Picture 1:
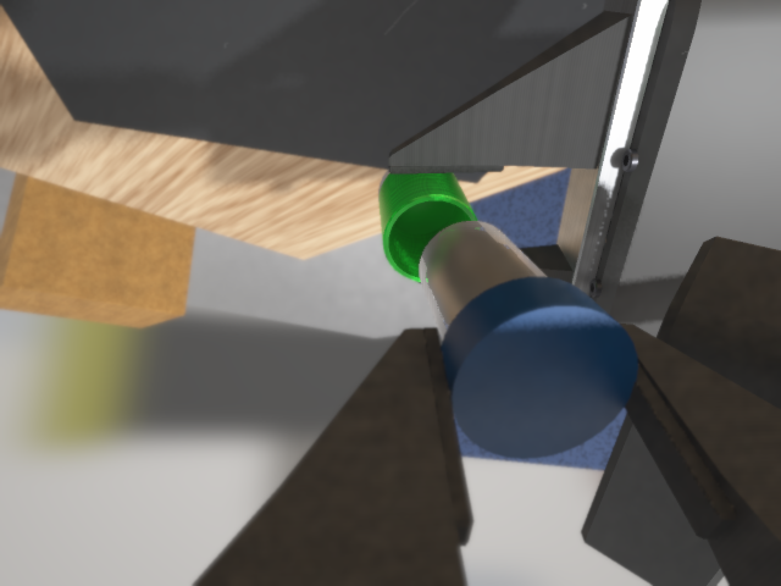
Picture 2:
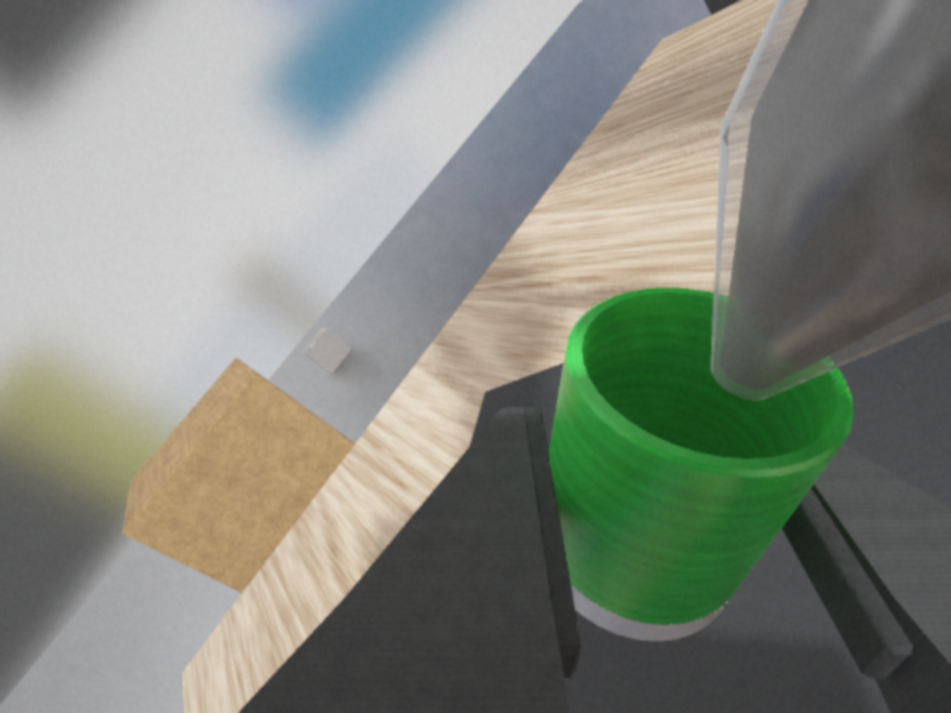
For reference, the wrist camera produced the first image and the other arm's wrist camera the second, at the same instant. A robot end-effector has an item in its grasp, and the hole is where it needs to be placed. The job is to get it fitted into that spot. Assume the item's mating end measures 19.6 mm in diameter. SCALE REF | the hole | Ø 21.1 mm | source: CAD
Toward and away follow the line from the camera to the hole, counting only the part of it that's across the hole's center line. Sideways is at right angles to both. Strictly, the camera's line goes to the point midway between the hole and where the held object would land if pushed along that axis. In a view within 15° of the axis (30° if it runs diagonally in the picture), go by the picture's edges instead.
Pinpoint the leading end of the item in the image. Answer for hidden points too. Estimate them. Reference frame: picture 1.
(448, 238)
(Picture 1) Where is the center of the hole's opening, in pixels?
(431, 241)
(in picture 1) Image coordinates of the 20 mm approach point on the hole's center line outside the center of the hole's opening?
(445, 286)
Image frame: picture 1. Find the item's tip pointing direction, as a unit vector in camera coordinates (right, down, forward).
[-0.08, -0.44, 0.89]
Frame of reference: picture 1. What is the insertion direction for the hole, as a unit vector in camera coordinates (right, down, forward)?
[-0.04, -0.56, 0.83]
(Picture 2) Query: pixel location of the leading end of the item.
(741, 377)
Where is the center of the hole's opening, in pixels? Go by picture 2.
(703, 362)
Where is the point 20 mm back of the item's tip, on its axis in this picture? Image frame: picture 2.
(916, 131)
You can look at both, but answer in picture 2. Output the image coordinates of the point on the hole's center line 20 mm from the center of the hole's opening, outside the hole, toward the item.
(795, 130)
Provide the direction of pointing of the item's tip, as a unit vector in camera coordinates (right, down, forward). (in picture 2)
[-0.13, 0.70, 0.70]
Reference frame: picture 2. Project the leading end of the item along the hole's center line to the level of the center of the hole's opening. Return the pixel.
(734, 392)
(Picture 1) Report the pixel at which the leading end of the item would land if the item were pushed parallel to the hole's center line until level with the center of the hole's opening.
(447, 235)
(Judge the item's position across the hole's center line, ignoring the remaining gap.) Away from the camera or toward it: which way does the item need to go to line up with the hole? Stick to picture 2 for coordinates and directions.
away
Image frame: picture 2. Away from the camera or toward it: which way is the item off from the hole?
toward
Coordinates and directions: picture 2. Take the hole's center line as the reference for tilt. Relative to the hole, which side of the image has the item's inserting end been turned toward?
Left
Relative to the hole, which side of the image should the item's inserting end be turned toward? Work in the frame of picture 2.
Right
